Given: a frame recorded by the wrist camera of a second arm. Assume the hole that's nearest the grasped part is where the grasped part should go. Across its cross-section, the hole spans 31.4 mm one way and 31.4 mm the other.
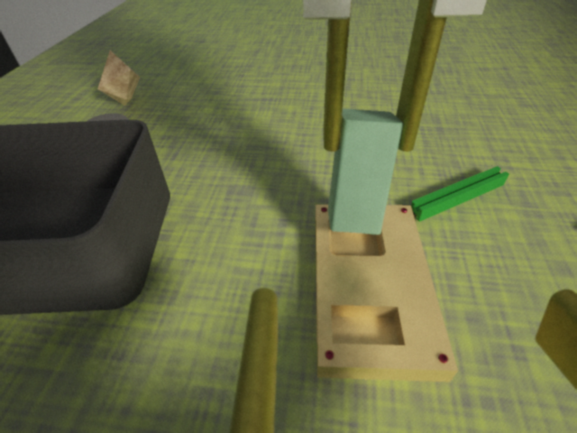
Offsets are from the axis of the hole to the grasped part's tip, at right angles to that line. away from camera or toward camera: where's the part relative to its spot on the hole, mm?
away from camera, 2.9 mm
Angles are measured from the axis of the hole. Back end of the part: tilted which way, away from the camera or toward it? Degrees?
Away from the camera, 18°
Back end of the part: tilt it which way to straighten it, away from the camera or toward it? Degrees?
Toward the camera, 18°
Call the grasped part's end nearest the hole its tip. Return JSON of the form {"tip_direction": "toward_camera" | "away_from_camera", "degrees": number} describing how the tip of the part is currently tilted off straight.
{"tip_direction": "toward_camera", "degrees": 18}
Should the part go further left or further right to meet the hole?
right
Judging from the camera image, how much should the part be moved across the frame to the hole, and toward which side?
3.1 mm toward the right
